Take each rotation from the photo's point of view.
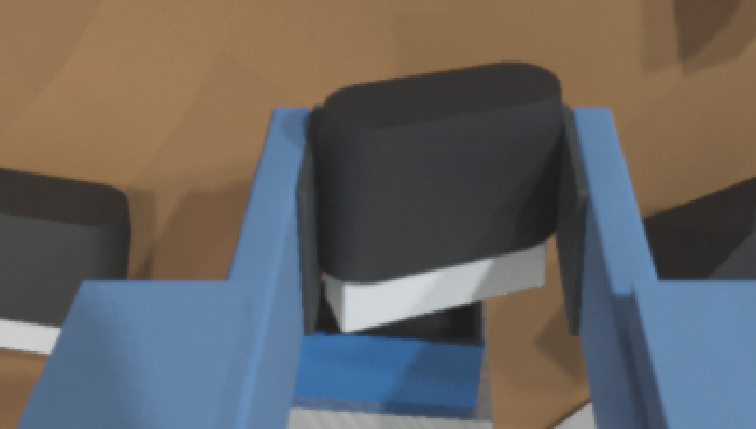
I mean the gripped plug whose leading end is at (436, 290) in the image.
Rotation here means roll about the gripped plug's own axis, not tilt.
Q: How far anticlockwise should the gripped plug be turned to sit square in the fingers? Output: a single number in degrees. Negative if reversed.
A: -22

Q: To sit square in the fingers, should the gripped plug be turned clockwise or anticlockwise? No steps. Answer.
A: Clockwise
